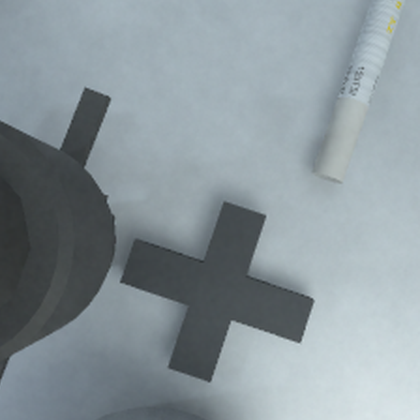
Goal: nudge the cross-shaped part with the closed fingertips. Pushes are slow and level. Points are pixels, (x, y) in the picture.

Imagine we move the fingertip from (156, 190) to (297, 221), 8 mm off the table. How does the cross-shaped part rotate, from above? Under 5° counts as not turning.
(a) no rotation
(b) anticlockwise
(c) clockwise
c
